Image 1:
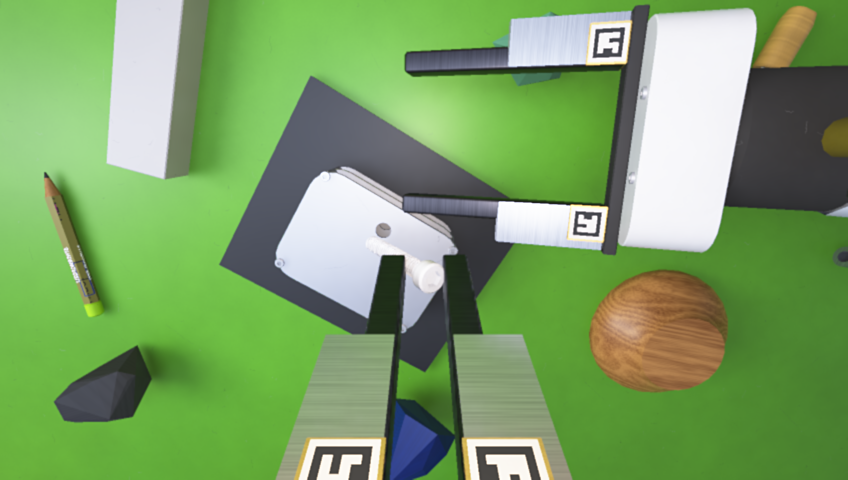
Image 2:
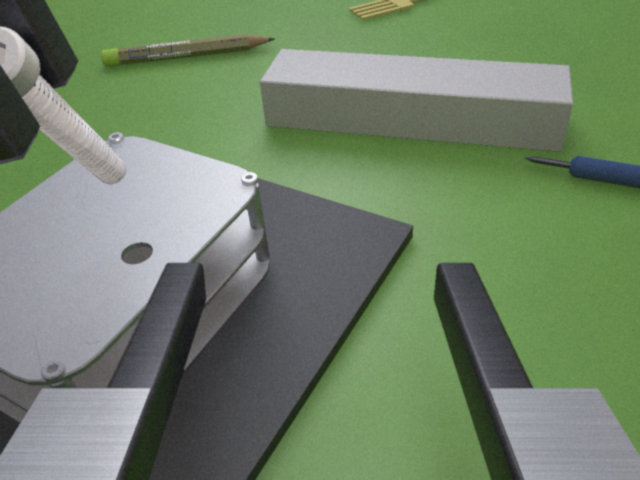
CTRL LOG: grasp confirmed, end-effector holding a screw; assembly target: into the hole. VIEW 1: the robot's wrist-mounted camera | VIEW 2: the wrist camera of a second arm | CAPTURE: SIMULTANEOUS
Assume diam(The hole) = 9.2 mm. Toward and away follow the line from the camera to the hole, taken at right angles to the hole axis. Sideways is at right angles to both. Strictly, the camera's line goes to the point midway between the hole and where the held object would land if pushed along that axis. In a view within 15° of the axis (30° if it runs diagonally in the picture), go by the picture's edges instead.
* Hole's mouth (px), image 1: (383, 230)
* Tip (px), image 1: (372, 243)
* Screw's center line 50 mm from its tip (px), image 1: (426, 275)
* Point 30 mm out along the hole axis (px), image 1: (377, 245)
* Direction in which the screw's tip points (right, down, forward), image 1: [-0.54, -0.25, 0.80]
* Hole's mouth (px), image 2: (137, 253)
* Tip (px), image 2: (112, 170)
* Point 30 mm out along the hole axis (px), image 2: (105, 167)
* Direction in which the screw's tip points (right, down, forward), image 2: [0.06, 0.25, 0.97]
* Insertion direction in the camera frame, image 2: [0.06, 0.73, 0.68]
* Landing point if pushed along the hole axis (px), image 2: (139, 246)
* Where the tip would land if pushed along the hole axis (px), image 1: (378, 229)
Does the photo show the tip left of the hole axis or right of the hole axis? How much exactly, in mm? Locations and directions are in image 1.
Left, 2.5 mm
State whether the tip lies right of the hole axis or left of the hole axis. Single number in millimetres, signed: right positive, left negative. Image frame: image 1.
-2.5
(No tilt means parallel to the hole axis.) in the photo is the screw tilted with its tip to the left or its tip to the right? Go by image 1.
left
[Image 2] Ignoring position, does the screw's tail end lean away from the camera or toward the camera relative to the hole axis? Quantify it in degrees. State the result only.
Toward, 30°
